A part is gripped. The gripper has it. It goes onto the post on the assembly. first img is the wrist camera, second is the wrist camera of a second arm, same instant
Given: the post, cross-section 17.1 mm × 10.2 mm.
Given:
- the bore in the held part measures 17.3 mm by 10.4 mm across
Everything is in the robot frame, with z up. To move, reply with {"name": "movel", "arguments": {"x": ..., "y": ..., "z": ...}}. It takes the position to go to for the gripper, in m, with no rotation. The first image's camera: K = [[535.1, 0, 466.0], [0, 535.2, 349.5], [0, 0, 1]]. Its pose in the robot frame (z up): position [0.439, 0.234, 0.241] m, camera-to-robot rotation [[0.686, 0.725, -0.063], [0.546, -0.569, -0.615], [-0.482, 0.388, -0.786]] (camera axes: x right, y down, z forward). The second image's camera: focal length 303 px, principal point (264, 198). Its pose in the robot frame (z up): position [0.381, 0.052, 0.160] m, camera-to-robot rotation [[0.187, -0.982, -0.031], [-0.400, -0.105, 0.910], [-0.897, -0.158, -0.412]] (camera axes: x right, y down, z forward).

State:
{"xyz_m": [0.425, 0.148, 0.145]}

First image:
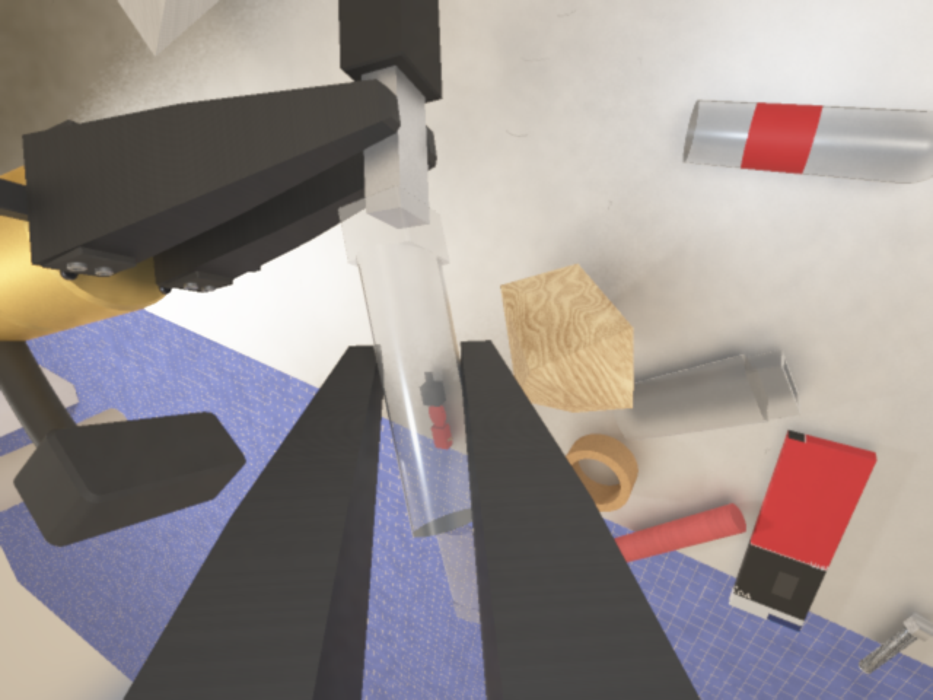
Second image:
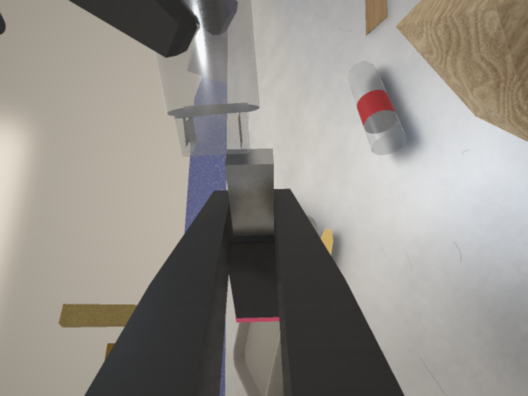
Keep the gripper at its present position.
{"name": "movel", "arguments": {"x": 0.425, "y": 0.148, "z": 0.145}}

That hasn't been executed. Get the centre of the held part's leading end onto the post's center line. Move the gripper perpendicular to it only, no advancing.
{"name": "movel", "arguments": {"x": 0.425, "y": 0.140, "z": 0.136}}
